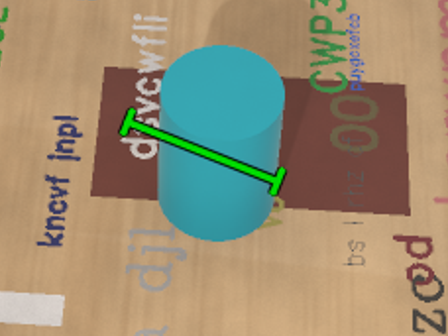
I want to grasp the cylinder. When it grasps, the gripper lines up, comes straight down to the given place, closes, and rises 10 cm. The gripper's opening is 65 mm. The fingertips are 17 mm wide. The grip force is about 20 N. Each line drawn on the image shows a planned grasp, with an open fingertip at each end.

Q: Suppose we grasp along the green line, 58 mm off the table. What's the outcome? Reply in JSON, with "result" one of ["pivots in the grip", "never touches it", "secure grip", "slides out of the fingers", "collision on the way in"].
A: {"result": "slides out of the fingers"}
